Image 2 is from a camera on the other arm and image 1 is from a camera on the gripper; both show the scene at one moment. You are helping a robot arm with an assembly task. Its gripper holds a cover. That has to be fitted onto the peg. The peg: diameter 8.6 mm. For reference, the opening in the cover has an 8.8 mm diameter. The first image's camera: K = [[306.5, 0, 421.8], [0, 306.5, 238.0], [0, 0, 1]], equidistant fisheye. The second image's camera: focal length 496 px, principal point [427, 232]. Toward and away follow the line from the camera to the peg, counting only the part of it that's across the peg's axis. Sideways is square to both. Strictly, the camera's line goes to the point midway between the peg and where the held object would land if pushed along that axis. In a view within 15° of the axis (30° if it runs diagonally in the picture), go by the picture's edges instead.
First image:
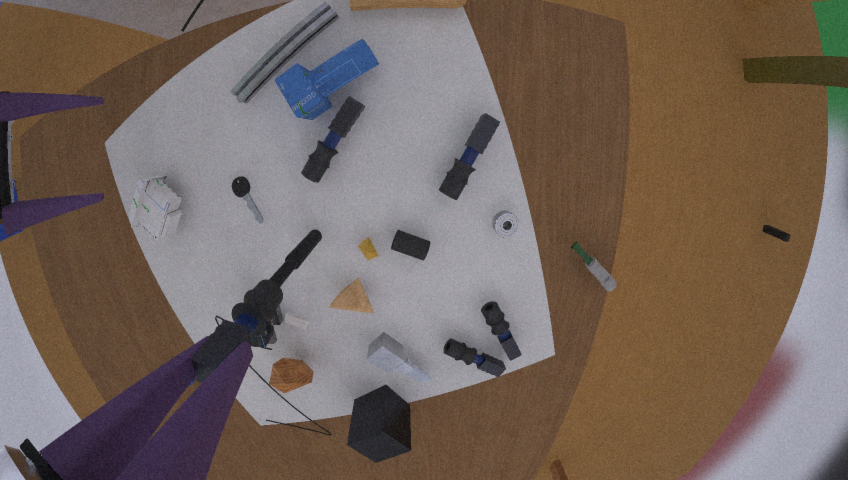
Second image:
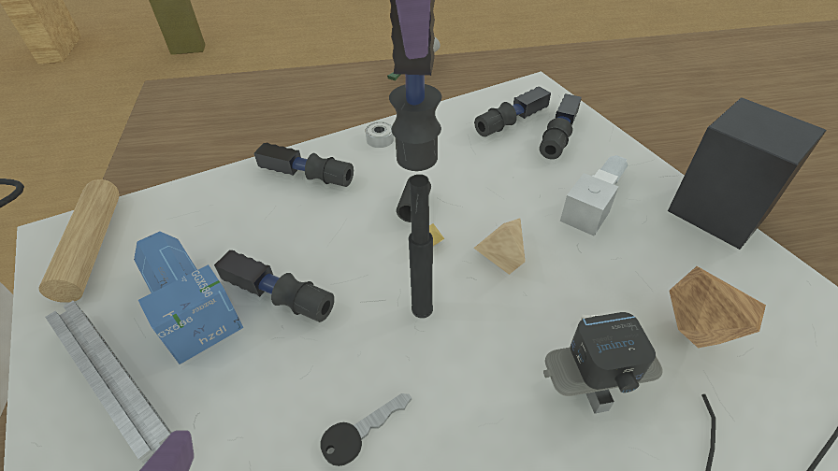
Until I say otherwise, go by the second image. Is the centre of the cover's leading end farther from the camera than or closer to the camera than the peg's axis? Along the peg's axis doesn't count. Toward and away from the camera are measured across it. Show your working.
The second image: leading end at [417, 158], peg at [419, 180]
The first image: leading end at [269, 292], peg at [273, 285]
Let g be the gap along the axis, d the offset away from the second image's camera, and s the offset to the right in the second image
s ≈ -0.7 mm
In the second image it looks 9.4 mm out along the axis: 0.76 g + 0.65 d = 9.4
In the first image it looks 4.7 mm out along the axis: 0.6 g - 0.51 d + 0.62 s = 4.7
Solving: g = 10.5 mm, d = 2.2 mm
So: Farther
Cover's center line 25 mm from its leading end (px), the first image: [252, 314]
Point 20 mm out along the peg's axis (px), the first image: [260, 301]
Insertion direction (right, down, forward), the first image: [-0.05, -0.31, 0.95]
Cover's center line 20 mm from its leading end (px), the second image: [416, 118]
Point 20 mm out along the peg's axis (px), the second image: [418, 143]
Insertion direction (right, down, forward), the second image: [0.01, 0.69, 0.73]
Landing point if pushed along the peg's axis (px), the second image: [417, 177]
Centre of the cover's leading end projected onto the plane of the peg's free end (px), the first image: [276, 284]
